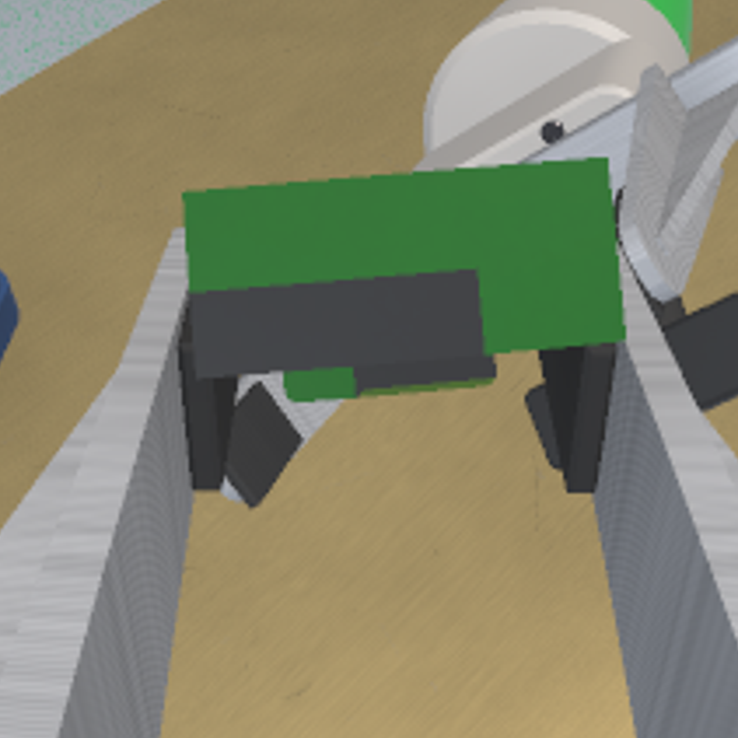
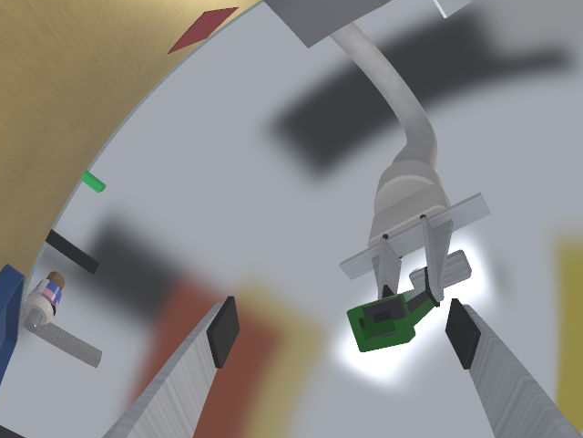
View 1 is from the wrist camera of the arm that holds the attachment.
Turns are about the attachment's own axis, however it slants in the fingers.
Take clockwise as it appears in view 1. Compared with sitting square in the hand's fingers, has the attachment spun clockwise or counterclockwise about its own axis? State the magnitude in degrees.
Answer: Counterclockwise, 5°
